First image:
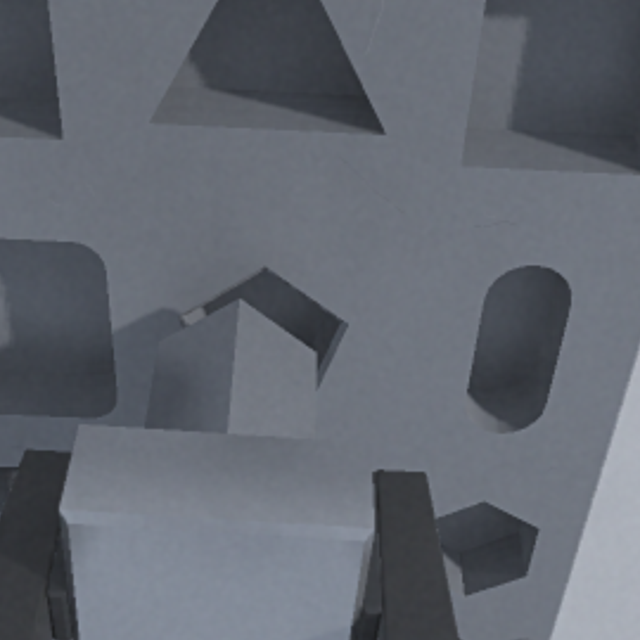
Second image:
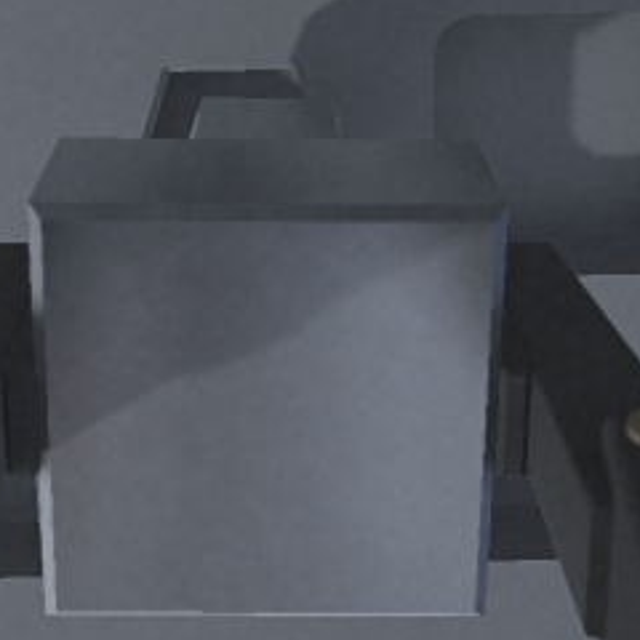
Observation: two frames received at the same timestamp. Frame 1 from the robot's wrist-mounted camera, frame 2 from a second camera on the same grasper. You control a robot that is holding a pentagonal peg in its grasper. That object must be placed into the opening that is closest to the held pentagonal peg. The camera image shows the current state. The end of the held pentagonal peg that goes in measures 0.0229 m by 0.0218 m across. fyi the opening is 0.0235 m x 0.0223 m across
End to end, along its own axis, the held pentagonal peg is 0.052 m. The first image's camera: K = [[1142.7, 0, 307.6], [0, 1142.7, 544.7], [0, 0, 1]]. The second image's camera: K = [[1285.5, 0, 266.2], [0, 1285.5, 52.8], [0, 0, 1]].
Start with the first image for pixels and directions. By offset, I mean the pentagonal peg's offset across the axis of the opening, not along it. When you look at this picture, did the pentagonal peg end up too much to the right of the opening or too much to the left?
left

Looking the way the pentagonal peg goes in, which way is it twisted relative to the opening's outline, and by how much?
Clockwise, 2°

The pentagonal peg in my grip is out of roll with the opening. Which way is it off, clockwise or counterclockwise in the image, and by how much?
Clockwise, by 2°.
